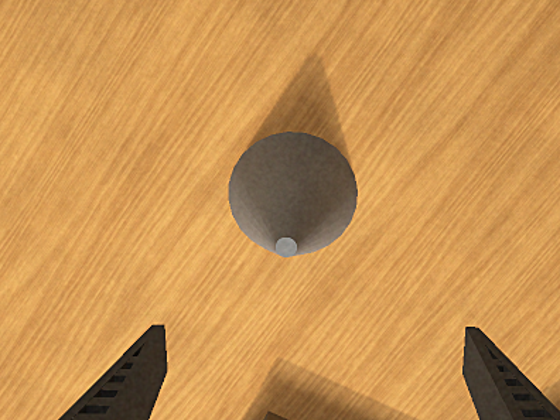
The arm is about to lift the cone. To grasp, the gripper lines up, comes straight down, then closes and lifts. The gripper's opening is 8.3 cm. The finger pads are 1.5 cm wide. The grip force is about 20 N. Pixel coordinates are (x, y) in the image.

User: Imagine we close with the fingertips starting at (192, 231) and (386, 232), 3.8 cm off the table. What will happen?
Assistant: It's held firmly, and lifts cleanly.
